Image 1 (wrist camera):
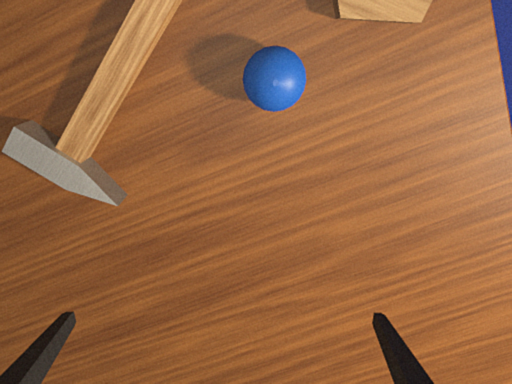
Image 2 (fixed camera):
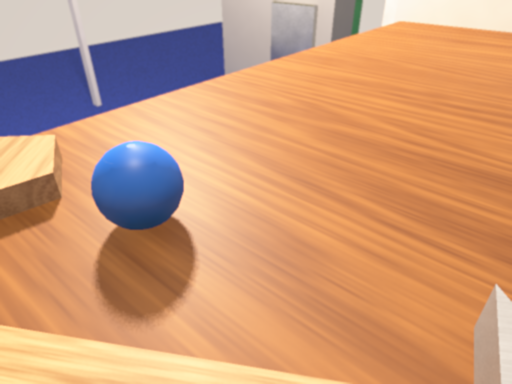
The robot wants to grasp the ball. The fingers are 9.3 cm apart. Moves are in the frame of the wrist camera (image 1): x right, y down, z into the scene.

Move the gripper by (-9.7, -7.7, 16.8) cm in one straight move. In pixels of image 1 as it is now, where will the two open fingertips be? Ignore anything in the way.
(57, 142) and (177, 142)

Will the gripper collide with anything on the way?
Yes.

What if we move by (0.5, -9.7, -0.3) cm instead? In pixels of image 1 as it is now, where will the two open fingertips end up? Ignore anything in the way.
(88, 1) and (393, 1)

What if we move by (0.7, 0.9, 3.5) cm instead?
(133, 309) and (362, 310)
